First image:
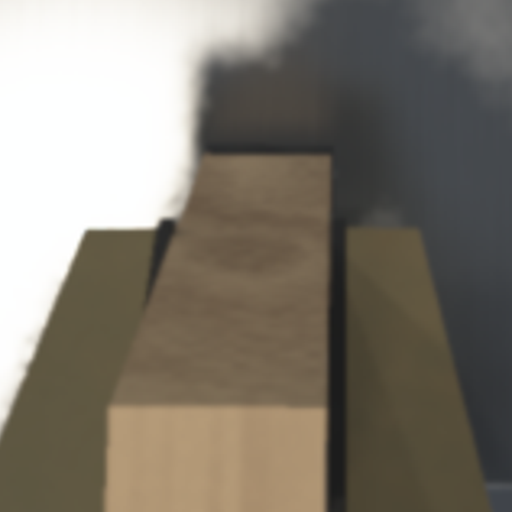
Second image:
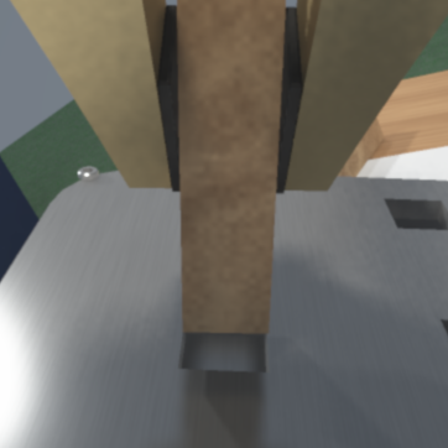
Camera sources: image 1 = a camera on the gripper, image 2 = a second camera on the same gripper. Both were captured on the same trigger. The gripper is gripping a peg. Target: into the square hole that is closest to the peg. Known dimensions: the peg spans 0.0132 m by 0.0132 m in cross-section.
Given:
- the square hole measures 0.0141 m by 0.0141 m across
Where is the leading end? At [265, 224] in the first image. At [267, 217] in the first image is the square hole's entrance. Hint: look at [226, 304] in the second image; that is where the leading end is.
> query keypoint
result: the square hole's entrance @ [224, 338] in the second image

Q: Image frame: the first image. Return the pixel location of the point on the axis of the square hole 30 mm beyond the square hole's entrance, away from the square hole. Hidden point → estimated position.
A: [256, 302]
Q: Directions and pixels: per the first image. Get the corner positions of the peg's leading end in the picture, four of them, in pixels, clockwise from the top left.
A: [203, 154], [330, 155], [329, 296], [199, 295]
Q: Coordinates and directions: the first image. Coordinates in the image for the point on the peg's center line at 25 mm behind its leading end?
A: [252, 303]
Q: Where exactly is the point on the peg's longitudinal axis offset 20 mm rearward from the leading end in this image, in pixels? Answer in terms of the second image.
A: [227, 196]
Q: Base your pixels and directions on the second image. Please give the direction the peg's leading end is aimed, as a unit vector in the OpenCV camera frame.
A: [-0.01, 0.93, 0.37]
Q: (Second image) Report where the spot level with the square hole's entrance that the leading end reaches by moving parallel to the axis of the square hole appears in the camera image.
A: [225, 335]
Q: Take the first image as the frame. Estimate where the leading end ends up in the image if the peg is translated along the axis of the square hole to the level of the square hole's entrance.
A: [267, 209]
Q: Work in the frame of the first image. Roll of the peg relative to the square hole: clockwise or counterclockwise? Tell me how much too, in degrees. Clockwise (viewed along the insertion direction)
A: 0.9° counterclockwise
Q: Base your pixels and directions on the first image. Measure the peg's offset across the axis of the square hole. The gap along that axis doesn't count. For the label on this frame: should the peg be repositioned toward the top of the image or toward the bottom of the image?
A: Bottom
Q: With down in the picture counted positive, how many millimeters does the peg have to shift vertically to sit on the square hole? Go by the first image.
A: 0.7 mm
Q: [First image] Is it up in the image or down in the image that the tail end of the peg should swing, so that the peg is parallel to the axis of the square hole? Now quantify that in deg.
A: 1.0° up
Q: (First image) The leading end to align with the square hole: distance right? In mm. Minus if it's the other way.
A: 0.0
